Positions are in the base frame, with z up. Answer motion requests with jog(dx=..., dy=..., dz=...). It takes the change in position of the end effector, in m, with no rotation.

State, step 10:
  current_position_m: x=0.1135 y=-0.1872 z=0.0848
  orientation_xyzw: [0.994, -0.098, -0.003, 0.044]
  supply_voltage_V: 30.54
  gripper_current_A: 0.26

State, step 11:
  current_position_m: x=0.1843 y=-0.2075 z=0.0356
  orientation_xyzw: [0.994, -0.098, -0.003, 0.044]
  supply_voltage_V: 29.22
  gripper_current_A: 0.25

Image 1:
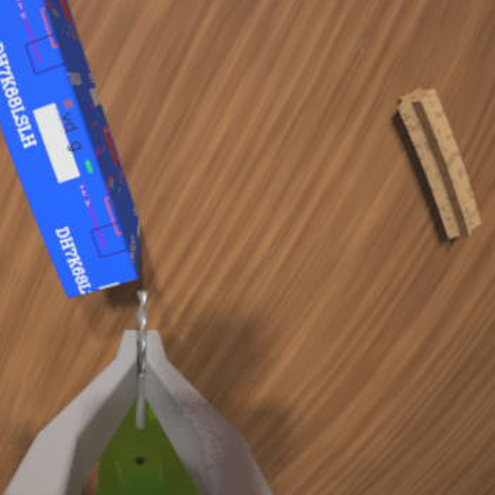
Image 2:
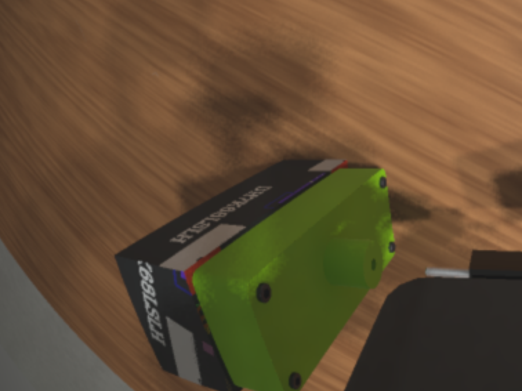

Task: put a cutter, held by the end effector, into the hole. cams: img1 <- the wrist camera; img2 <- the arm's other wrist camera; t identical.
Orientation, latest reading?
[0.994, -0.098, -0.003, 0.044]
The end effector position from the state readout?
x=0.1843 y=-0.2075 z=0.0356
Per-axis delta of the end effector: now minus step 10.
x=0.0708 y=-0.0203 z=-0.0492
